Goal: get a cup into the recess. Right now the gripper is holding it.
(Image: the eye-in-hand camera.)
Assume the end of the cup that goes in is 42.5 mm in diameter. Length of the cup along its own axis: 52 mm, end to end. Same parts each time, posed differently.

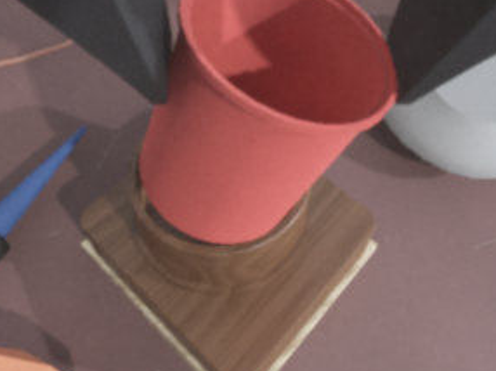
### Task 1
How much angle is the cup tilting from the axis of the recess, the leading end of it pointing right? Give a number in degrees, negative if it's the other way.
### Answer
-19

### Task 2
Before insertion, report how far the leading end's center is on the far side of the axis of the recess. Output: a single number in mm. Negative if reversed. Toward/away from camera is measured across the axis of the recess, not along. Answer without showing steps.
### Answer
-9.3

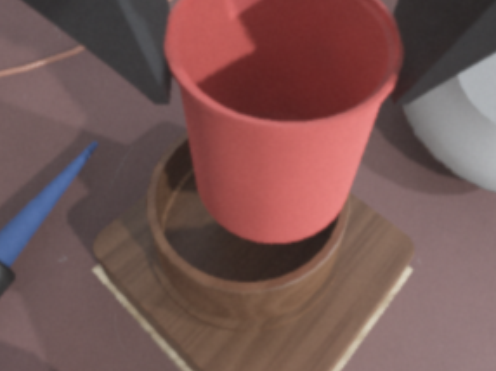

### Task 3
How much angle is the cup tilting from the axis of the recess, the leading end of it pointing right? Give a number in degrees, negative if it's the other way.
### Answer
0

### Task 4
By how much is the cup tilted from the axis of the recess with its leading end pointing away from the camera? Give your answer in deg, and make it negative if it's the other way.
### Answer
0

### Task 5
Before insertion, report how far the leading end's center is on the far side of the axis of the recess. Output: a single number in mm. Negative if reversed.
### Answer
5.2

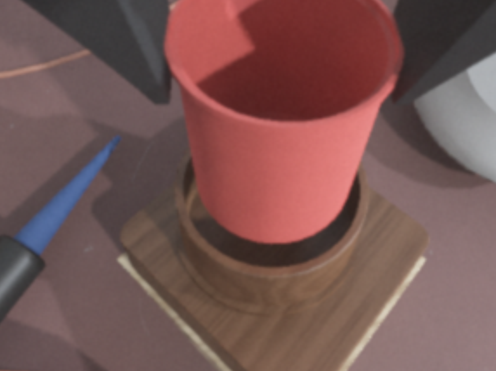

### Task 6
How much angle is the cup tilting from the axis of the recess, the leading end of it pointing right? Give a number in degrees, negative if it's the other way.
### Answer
0

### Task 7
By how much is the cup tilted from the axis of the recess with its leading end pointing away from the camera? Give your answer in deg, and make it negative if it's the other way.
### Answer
0

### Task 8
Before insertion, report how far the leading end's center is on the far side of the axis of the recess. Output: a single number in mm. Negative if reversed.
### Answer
0.0

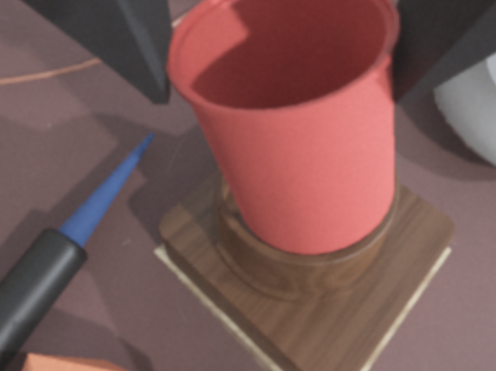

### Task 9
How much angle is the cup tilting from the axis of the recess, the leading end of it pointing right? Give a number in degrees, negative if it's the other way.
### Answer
14

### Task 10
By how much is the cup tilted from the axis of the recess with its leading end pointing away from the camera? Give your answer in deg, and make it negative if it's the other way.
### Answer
-4

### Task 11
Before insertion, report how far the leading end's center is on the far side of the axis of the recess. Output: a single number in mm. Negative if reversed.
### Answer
-8.7
